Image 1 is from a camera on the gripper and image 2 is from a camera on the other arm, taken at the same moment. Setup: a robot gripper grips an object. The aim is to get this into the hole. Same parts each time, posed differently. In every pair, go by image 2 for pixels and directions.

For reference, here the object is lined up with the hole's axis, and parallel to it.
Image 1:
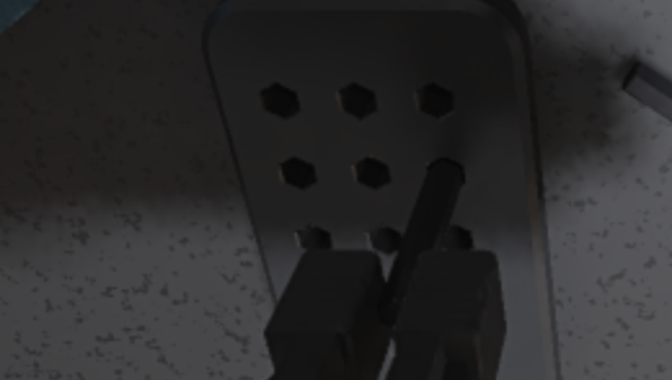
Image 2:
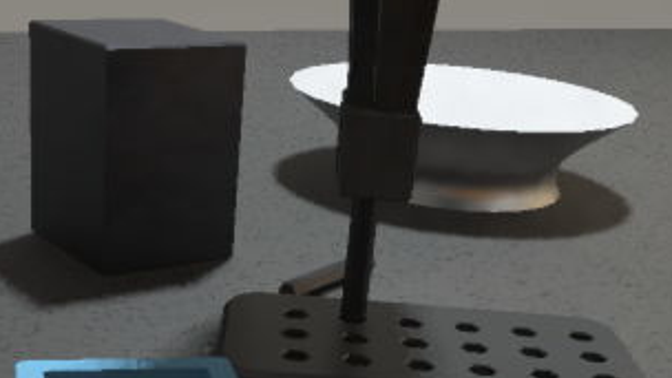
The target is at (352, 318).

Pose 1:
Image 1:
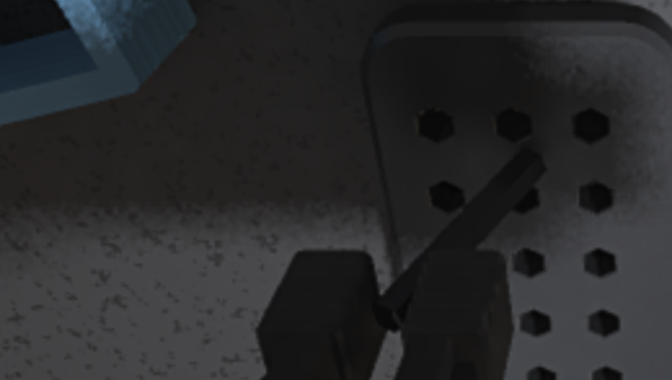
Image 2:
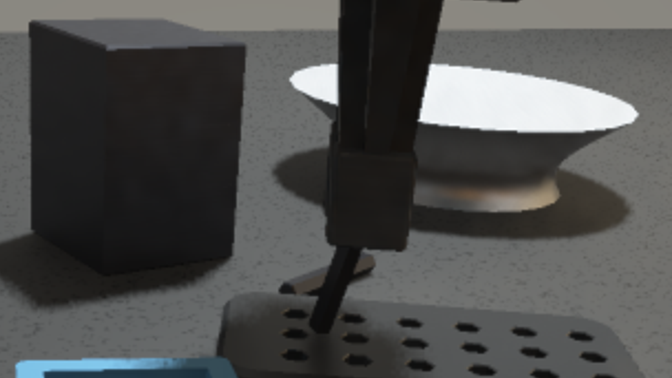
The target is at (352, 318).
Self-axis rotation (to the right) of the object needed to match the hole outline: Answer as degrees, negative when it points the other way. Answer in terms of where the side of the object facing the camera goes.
-16
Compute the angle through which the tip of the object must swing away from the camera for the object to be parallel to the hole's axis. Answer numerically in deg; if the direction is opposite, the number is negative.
-26
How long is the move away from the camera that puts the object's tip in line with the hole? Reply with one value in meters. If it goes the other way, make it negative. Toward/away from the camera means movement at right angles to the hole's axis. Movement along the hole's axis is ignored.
0.0082
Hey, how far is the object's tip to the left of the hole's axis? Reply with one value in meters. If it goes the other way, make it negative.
0.0059
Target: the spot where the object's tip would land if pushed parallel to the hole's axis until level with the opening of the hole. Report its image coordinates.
(319, 330)

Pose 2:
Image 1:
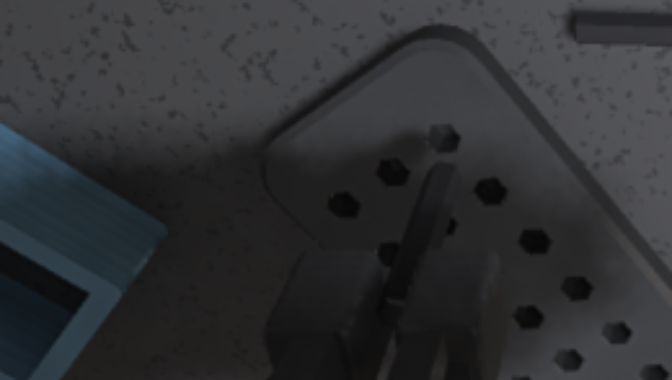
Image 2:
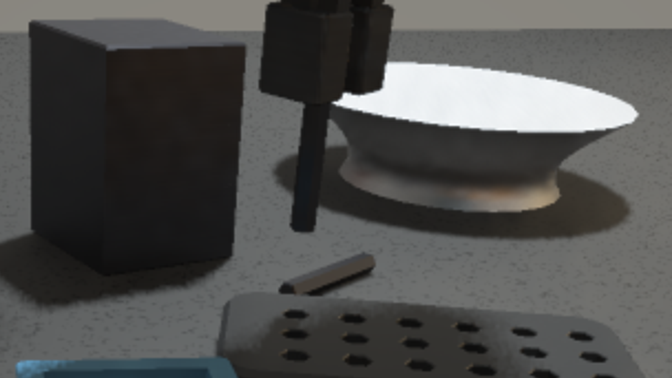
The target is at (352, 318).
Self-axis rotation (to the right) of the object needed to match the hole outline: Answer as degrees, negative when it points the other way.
17
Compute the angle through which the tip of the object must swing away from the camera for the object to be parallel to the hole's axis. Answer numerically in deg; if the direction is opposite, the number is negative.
-2
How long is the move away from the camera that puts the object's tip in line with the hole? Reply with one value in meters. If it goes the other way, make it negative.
-0.0033
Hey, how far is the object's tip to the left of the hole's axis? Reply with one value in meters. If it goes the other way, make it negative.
0.0111
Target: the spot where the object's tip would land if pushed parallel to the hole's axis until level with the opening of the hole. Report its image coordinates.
(295, 306)
